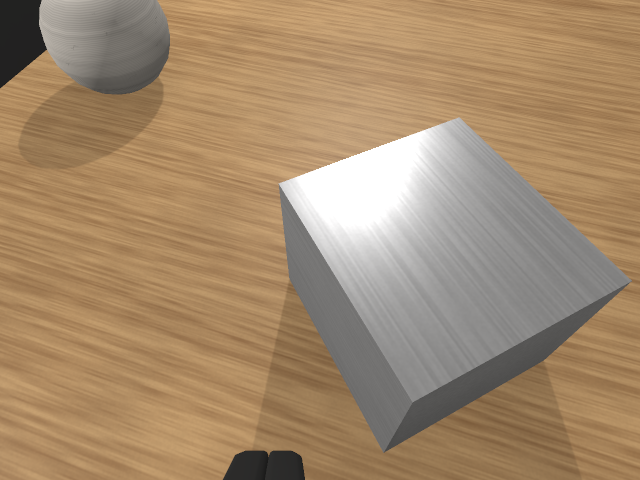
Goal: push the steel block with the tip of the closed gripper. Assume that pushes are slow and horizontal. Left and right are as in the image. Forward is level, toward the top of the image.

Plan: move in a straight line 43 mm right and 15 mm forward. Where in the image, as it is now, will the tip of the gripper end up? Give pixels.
[477, 382]

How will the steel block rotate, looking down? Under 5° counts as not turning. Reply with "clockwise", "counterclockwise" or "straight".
counterclockwise
